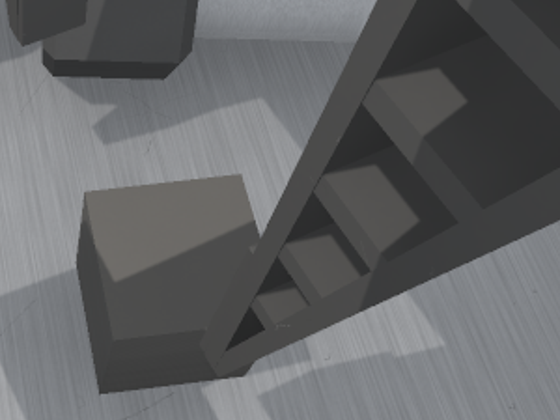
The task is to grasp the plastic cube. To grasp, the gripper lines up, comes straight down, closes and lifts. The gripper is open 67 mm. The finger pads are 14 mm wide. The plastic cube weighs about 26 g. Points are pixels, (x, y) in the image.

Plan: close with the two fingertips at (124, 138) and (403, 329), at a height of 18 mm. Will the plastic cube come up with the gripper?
No
